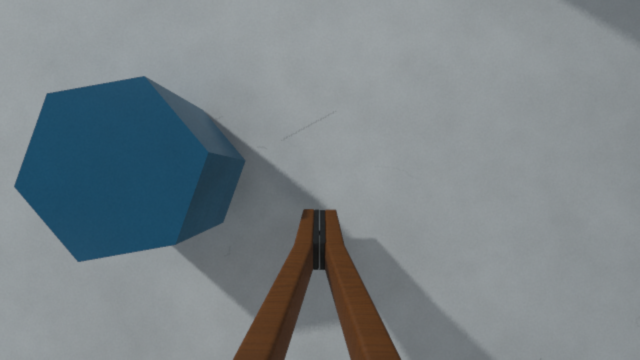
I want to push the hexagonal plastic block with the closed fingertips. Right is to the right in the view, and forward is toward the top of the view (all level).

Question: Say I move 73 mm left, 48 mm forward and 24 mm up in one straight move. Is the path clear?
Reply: No.
